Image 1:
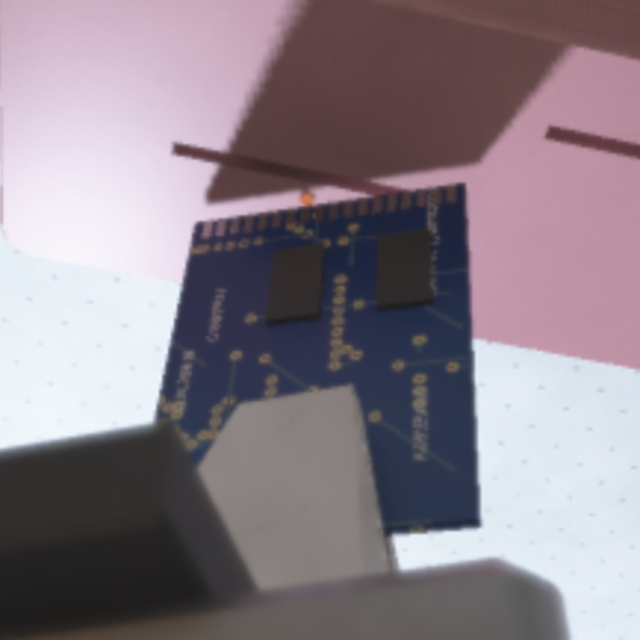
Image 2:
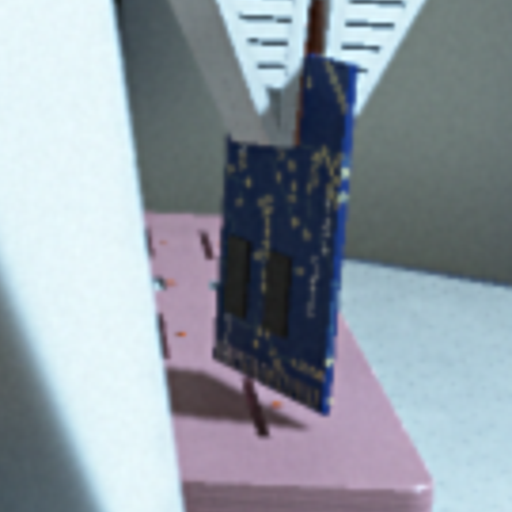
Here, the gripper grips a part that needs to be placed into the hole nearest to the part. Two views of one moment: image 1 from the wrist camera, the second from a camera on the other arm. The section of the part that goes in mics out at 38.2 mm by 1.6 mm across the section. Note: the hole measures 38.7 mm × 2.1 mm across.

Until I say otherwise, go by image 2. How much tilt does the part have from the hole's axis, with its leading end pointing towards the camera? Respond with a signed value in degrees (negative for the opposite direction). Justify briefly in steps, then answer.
If it were straight, the part would be seen about 75° from end-on
It's seen about 75° from end-on
Its rear end leans 75 - 75 = 0°
=> 0
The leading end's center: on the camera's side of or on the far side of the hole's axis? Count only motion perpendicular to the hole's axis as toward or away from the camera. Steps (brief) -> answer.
Image 2: leading end at (268, 386), hole at (254, 404)
Image 1: leading end at (328, 206), hole at (312, 176)
Let g be the gap along the axis, d the offset away from image 2's camera, and s the offset to the right in image 2
s ≈ 2.2 mm
In image 2 it looks 3.3 mm out along the axis: 0.96 g + 0.26 d = 3.3
In image 1 it looks 2.6 mm across the axis (right is positive): 0.98 d - 0.21 s = 2.6
Solving: g = 2.6 mm, d = 3.1 mm
=> Far side
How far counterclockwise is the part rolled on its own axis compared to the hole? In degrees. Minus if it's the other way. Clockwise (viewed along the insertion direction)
24
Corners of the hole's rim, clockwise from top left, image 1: (173, 141), (450, 198), (445, 209), (171, 154)
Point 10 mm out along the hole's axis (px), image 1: (307, 222)
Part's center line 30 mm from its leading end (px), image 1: (314, 362)
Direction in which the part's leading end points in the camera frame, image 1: [0.05, -0.75, 0.66]
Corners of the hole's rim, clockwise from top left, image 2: (239, 375), (251, 375), (270, 437), (257, 436)
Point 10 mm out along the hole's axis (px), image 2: (258, 347)
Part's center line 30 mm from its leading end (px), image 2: (281, 211)
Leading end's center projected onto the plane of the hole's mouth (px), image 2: (267, 400)
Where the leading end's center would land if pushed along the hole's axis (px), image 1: (329, 195)
